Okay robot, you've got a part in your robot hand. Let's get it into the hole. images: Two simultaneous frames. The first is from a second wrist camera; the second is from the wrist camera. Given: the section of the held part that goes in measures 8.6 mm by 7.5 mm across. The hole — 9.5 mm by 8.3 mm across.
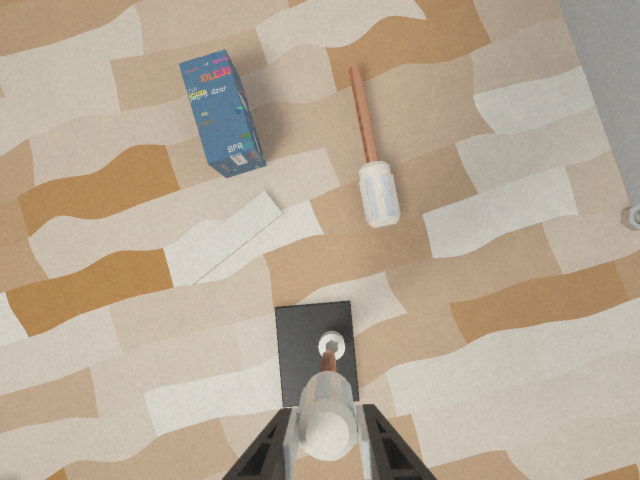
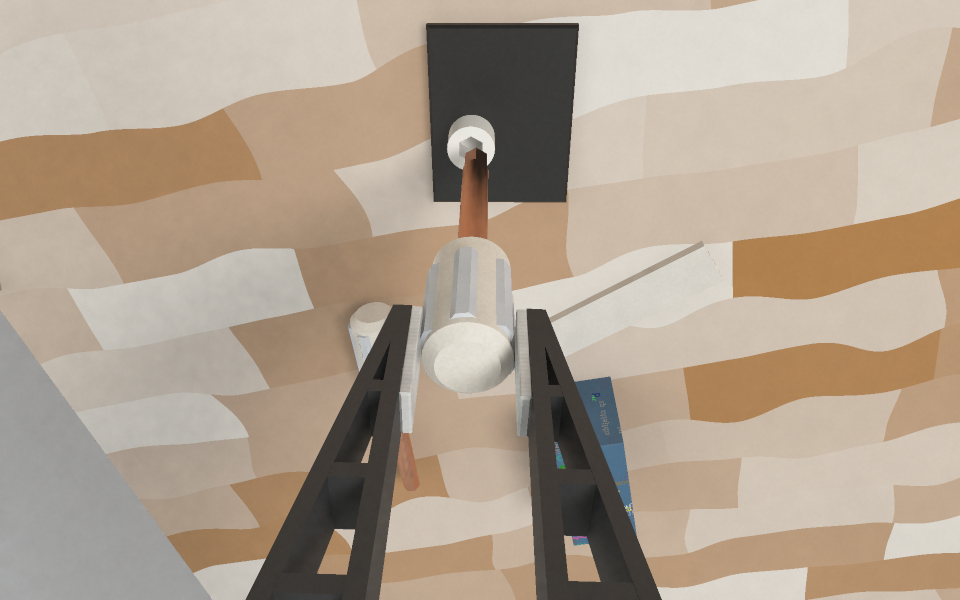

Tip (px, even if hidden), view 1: (328, 355)
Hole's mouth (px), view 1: (331, 347)
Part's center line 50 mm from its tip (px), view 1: (328, 380)
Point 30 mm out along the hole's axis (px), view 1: (331, 358)
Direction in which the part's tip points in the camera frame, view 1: [0.03, 0.05, 1.00]
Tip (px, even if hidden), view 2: (476, 158)
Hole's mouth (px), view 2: (471, 149)
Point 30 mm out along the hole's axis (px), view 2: (468, 186)
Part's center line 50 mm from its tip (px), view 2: (473, 229)
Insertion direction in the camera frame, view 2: [0.01, -0.58, 0.82]
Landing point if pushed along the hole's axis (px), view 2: (476, 143)
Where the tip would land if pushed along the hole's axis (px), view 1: (328, 351)
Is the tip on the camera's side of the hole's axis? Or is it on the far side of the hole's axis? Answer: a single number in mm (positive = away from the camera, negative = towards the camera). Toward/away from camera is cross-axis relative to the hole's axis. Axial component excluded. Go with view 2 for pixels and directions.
-2.4
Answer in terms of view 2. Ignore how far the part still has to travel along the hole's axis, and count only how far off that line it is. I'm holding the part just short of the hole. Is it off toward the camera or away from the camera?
It's off toward the camera.
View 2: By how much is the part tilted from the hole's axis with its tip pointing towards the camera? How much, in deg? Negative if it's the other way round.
0
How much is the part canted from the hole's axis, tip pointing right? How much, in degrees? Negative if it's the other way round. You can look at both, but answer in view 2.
0
